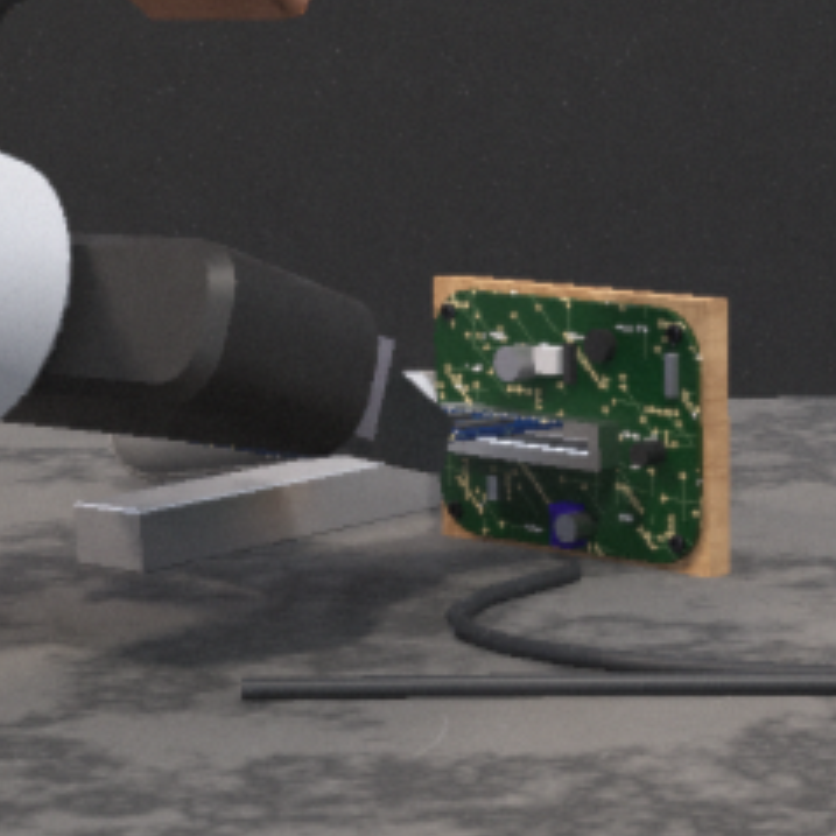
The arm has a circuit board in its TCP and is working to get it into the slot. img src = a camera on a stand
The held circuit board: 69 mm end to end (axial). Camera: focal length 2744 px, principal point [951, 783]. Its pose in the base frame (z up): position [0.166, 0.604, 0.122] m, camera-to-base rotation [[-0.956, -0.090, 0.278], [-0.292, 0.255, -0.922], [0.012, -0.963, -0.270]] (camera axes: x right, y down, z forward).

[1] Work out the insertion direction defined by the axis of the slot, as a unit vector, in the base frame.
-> [-0.31, -0.95, 0.00]

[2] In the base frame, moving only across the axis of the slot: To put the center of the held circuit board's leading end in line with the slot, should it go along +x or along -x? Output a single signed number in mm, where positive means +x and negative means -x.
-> 1.4
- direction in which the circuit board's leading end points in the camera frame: [0.67, -0.19, 0.72]
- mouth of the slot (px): [513, 437]
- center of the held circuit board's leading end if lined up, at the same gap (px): [496, 440]
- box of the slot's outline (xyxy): [443, 423, 585, 452]

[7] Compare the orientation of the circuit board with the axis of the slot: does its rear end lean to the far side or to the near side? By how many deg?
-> far side, 6 deg

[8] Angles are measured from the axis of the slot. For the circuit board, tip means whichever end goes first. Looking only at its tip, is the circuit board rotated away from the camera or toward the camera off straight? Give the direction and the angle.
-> Toward the camera, 6°
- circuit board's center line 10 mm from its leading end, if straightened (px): [468, 421]

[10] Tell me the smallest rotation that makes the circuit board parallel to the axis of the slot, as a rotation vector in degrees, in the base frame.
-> [0, 0, 7]
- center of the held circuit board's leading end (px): [500, 416]
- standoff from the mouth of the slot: 5.6 mm
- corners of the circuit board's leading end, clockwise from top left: [440, 406], [562, 420], [562, 427], [440, 413]
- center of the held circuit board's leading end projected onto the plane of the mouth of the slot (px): [517, 414]

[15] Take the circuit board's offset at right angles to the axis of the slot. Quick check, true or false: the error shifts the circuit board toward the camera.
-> True
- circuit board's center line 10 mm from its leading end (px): [465, 420]
